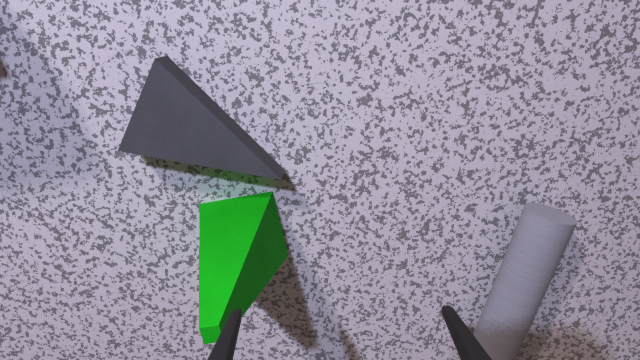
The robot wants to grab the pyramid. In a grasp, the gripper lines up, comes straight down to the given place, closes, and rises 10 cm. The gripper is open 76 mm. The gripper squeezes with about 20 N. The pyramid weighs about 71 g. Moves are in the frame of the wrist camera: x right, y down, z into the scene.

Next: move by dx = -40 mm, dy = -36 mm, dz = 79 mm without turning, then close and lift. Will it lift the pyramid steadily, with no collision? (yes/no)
no
